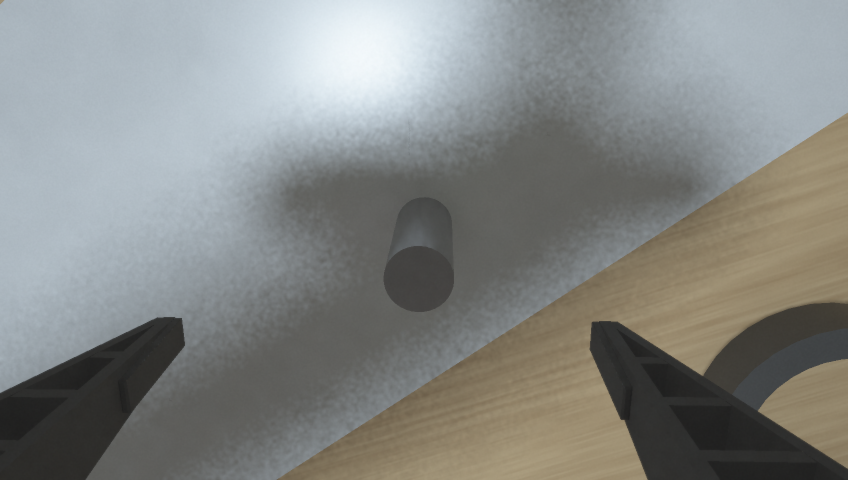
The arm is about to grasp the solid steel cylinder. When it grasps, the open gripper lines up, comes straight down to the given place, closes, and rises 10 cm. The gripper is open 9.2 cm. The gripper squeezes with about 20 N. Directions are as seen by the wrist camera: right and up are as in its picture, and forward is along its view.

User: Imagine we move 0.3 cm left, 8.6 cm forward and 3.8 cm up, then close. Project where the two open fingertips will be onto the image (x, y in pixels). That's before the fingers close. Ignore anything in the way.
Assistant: (260, 192) and (522, 193)

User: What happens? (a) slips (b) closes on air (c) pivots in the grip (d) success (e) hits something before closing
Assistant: b
